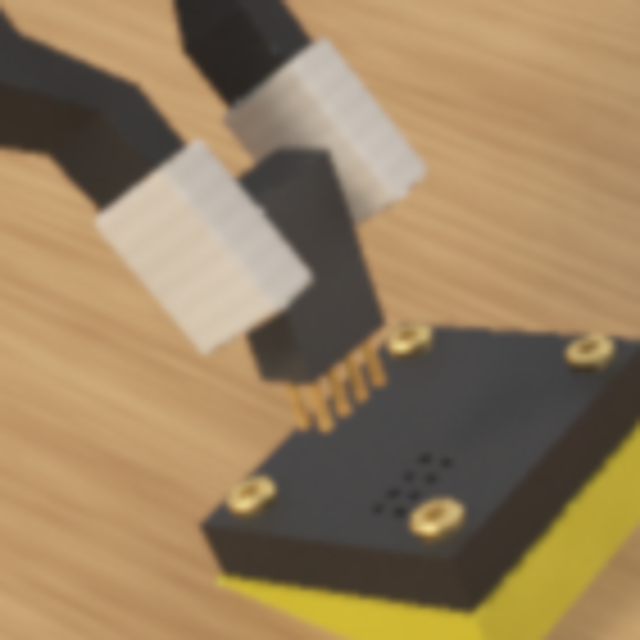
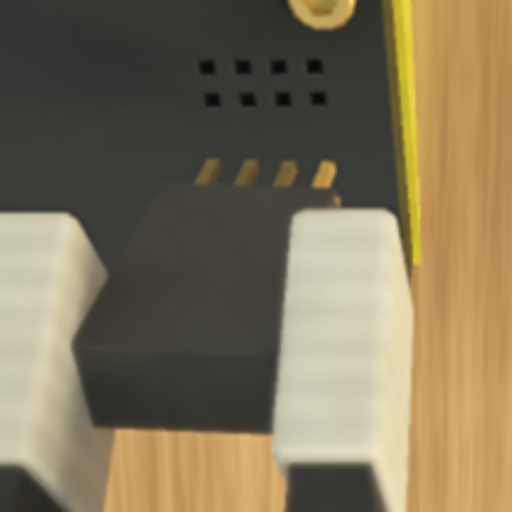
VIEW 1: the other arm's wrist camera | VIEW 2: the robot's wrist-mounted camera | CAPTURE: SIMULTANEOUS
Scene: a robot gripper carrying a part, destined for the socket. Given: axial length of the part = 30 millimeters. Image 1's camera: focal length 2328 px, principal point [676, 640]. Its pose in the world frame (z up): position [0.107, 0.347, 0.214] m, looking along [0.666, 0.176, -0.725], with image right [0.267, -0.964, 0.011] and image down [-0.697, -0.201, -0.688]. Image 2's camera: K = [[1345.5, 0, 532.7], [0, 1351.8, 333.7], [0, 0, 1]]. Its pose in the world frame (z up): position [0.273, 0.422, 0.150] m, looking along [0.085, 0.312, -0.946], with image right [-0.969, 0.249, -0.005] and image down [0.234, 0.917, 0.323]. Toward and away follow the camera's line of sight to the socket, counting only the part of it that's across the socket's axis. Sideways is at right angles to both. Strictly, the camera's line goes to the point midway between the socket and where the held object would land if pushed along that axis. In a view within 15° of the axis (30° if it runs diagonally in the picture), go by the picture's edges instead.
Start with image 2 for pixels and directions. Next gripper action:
Swing the part's back end 4.1° to the right, pivoting on its tip. Shift the part 3.8 mm to the left and 1.5 mm toward the viewer. Then guide it straight in.

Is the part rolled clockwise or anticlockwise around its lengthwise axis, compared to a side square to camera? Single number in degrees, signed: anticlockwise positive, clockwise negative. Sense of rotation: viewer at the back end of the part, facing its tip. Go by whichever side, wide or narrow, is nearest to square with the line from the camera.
27.6
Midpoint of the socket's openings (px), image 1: [412, 484]
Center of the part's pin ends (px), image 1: [343, 404]
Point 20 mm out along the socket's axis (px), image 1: [357, 350]
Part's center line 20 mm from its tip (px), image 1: [291, 256]
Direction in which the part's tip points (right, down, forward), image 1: [0.22, 0.81, 0.54]
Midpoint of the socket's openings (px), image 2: [262, 84]
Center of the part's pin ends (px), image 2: [274, 182]
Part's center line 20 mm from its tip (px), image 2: [216, 310]
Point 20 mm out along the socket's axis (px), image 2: [224, 190]
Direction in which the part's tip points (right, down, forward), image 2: [0.08, -0.60, 0.80]
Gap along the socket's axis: 13.8 mm
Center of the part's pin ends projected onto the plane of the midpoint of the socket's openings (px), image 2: [295, 110]
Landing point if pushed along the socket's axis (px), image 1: [381, 496]

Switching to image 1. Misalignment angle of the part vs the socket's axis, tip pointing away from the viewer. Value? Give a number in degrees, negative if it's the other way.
-2.8
